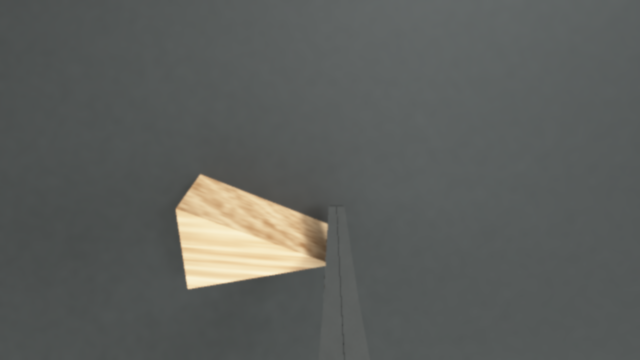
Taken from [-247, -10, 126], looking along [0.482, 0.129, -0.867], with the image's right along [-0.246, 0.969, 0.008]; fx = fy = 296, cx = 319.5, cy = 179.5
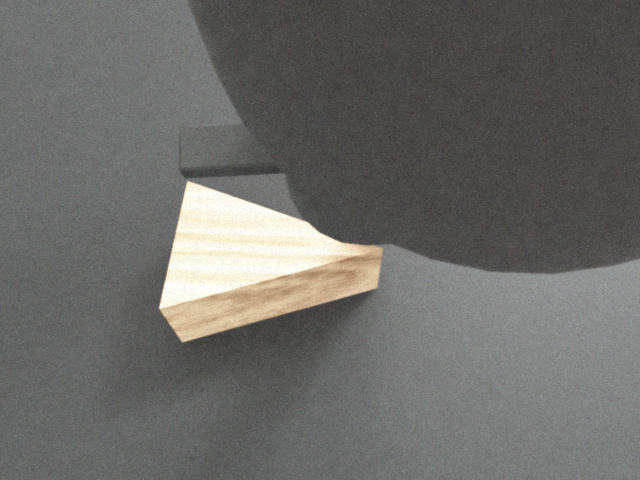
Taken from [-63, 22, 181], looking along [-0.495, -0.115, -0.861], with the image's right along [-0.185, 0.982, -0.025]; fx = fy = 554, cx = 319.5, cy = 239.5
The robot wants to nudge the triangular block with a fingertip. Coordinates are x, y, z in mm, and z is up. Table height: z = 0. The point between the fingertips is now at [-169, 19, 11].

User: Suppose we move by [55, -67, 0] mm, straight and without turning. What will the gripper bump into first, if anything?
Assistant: The triangular block

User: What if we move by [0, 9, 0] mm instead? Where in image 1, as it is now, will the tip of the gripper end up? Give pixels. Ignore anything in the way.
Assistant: [354, 213]
